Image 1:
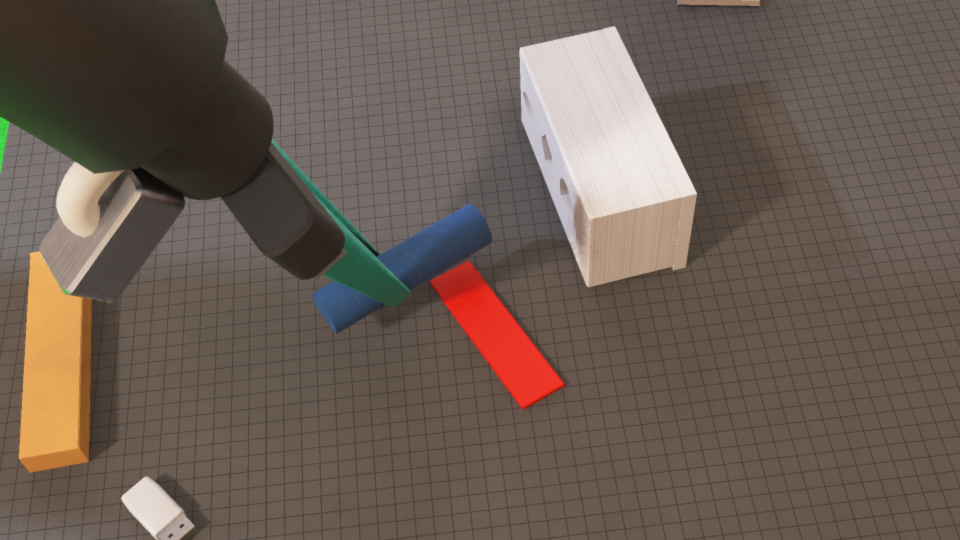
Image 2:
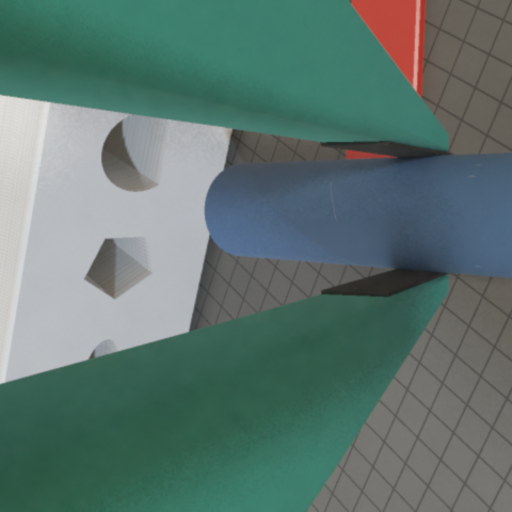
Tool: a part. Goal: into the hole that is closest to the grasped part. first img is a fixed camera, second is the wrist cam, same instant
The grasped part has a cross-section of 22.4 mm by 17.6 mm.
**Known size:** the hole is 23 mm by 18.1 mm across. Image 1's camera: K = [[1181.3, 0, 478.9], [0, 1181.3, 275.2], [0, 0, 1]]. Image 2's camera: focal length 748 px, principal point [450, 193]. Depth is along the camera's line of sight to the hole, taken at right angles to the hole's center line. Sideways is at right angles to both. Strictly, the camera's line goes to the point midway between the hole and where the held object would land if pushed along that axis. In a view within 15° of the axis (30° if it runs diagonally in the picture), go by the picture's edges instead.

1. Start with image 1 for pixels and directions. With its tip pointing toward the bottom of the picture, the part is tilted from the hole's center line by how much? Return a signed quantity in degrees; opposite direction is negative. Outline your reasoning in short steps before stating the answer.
Tip at [479, 224]
50 mm back along its center line: [393, 273]
If it were straight, that would be at [380, 247]
The difference has a component of 28.2 px toward the bottom of the picture
At about 2.07 px/mm, that's 28.2 / 2.07 = 13.6 mm
Its tail end leans asin(13.6 / 50) = 16° that way, so its tip points toward the top of the picture
Answer: -16

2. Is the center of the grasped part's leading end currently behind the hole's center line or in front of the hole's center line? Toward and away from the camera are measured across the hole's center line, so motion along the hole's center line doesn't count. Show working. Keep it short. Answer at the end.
Image 1: tip at [479, 224], hole at [566, 200]
Image 2: tip at [244, 209], hole at [143, 152]
Let g be the gap along the axis, d the offset away from image 1's camera, and s the offset downward in image 1
s ≈ 1.2 mm
In image 1 it looks 44.3 mm out along the axis: 0.98 g + 0.19 d = 44.3
In image 2 it looks 26.2 mm out along the axis: 0.55 g + 0.82 d + 0.17 s = 26.2
Solving: g = 44.9 mm, d = 1.6 mm
Answer: behind

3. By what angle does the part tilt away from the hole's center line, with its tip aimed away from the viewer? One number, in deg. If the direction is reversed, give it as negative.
12

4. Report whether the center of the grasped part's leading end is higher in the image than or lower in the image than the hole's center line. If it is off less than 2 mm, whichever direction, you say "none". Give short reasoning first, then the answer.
Tip at [479, 224], hole at [566, 200]
Gap along the axis ≈ 44.9 mm
Pushed straight in, it lands at [566, 203]
Its miss has a component of 2.4 px toward the bottom of the picture
Scale that way ≈ 2.02 px/mm
Offset = 2.4 / 2.02 = 1.2 mm
Answer: none
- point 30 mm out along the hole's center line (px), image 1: [508, 214]
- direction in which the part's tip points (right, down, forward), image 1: [0.82, -0.49, 0.29]
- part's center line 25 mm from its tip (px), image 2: [315, 211]
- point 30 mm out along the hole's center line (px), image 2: [203, 188]
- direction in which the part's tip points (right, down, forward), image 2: [-0.79, 0.00, 0.61]
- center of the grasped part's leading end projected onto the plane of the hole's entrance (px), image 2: [149, 152]
